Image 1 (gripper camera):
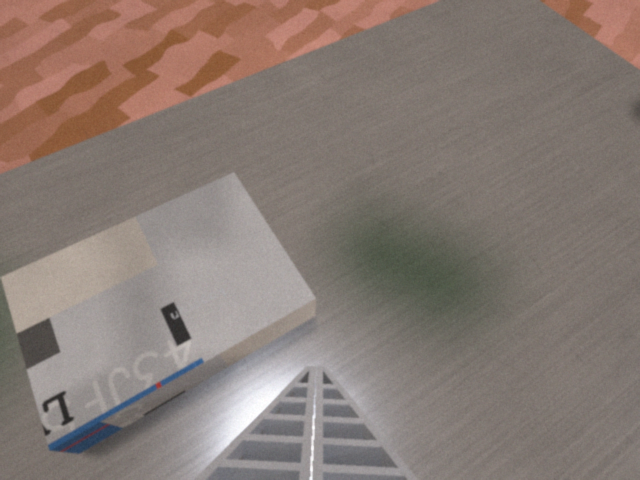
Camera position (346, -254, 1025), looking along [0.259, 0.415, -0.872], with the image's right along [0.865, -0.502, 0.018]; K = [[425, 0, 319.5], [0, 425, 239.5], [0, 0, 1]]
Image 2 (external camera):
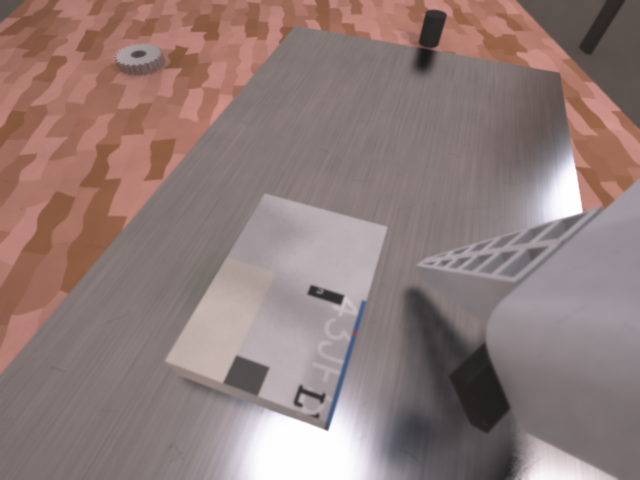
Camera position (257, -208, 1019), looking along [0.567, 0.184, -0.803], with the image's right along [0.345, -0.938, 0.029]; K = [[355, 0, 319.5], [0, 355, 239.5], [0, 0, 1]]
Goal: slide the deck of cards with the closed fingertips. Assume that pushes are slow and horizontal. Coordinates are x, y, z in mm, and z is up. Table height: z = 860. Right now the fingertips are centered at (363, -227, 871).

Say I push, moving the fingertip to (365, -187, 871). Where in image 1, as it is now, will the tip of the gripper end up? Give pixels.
(269, 281)

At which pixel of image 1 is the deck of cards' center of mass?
(165, 297)

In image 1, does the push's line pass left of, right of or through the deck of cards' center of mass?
Right of it

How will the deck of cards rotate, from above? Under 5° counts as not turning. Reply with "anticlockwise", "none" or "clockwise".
anticlockwise
